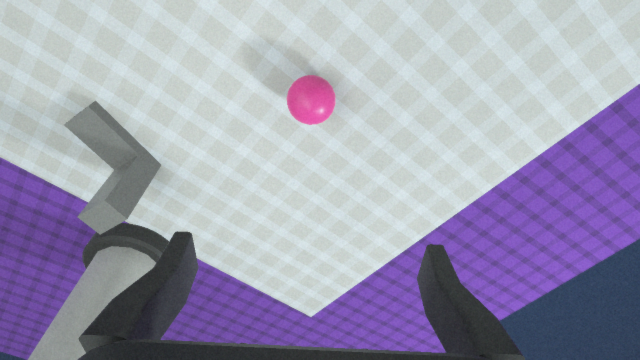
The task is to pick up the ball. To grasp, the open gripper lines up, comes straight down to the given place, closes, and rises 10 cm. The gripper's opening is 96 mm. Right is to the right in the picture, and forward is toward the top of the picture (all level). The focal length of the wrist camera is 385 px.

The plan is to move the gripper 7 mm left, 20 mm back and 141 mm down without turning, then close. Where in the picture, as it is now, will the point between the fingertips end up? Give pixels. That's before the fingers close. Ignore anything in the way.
[307, 135]

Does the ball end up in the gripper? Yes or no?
No

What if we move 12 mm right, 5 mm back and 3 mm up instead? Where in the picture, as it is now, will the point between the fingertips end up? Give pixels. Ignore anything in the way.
[336, 270]

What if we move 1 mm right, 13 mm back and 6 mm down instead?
[312, 266]
